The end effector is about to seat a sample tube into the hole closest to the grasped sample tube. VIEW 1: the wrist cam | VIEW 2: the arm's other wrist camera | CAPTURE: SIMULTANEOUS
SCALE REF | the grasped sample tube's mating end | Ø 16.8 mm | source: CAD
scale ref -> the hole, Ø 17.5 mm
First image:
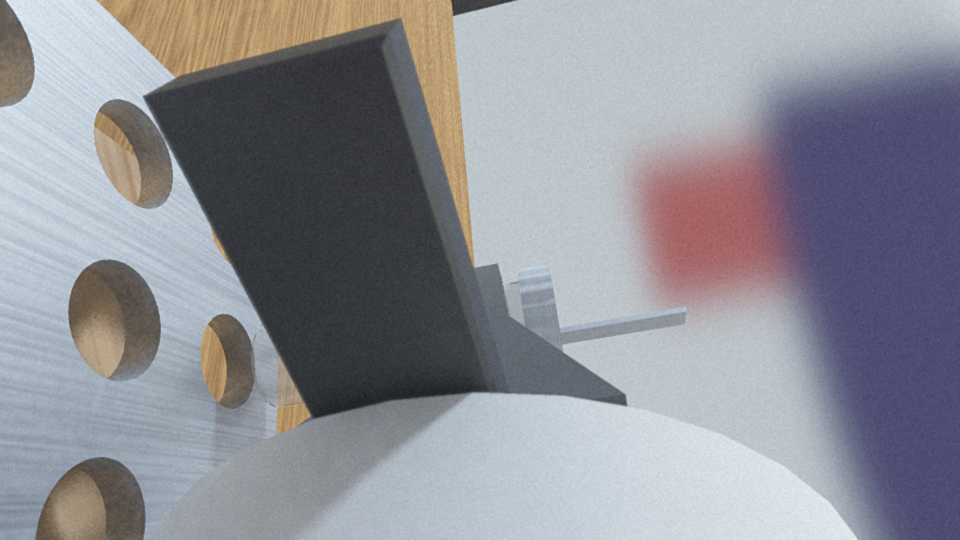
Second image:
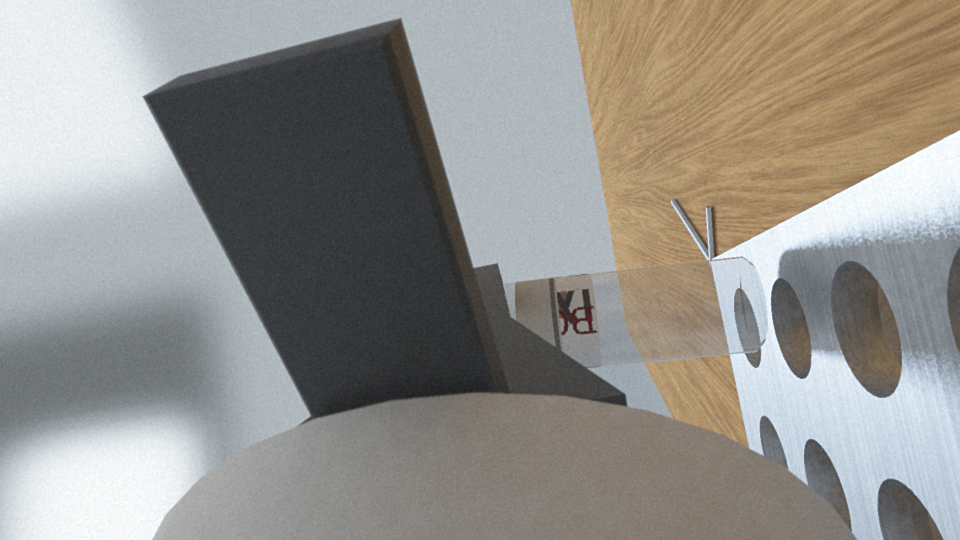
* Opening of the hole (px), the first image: [230, 360]
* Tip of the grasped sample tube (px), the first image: [270, 363]
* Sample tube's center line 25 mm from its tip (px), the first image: [397, 344]
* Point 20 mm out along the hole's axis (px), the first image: [332, 342]
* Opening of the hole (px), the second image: [789, 328]
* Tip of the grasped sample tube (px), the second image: [752, 303]
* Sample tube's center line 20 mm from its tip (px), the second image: [635, 315]
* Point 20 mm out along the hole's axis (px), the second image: [671, 346]
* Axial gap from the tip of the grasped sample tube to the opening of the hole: 5.1 mm
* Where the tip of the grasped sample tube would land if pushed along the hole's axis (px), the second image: [783, 298]
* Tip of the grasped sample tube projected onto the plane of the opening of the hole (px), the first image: [245, 368]
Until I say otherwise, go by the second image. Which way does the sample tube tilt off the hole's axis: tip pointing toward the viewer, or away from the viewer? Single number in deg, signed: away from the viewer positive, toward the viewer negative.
0
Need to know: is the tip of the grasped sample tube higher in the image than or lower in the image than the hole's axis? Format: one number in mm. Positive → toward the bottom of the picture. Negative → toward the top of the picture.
-5.2
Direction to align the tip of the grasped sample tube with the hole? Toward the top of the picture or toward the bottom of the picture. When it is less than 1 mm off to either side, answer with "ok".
Down
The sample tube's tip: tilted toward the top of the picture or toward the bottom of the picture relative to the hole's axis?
Down
